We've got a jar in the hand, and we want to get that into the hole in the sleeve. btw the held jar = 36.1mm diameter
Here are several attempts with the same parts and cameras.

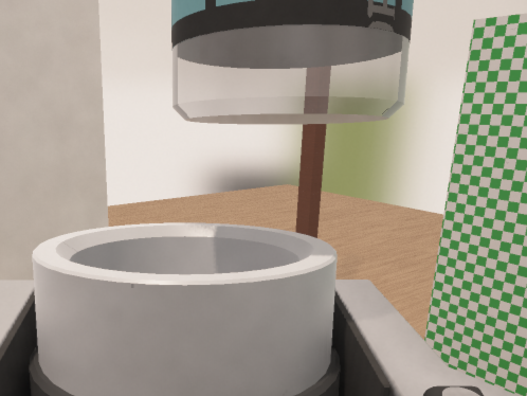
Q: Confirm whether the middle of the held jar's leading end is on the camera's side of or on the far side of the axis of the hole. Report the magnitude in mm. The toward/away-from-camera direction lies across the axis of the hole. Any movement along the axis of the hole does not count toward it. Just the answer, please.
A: Far side, 4.8 mm

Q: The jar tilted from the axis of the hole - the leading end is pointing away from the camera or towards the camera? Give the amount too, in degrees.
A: 0°
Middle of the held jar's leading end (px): (283, 120)
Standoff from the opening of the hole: 19.9 mm

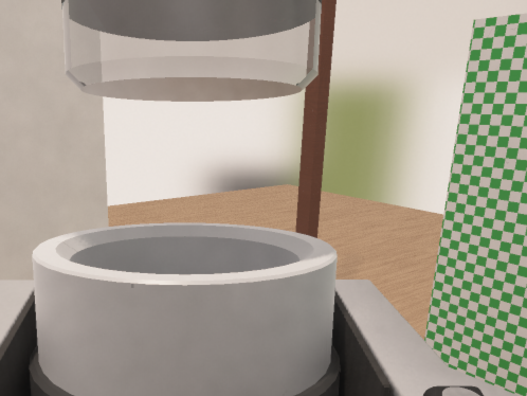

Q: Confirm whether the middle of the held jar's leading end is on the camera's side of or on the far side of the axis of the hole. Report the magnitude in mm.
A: Camera's side, 3.6 mm

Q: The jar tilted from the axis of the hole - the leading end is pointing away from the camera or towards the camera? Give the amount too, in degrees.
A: 0°
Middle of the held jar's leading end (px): (191, 91)
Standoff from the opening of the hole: 23.5 mm
